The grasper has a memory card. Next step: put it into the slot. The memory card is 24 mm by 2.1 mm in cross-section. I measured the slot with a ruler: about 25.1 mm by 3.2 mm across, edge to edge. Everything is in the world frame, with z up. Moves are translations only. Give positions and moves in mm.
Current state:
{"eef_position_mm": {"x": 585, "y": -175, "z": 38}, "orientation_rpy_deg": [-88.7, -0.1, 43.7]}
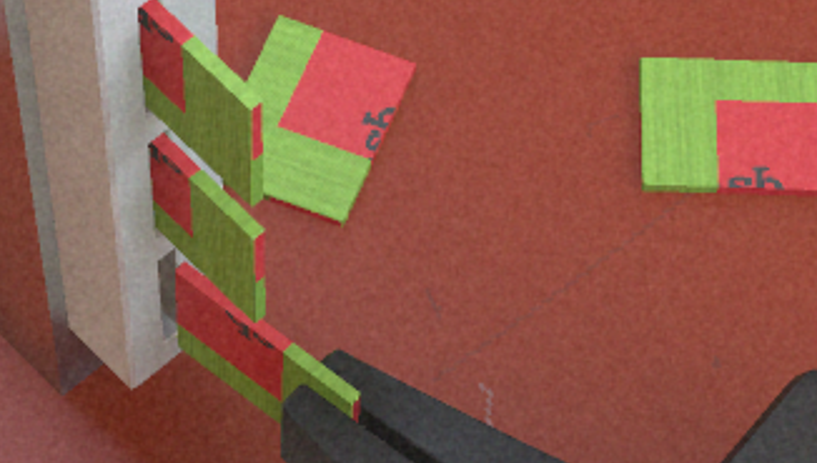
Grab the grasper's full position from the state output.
{"x": 585, "y": -175, "z": 38}
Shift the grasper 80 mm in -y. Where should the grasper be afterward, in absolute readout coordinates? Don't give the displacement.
{"x": 585, "y": -255, "z": 38}
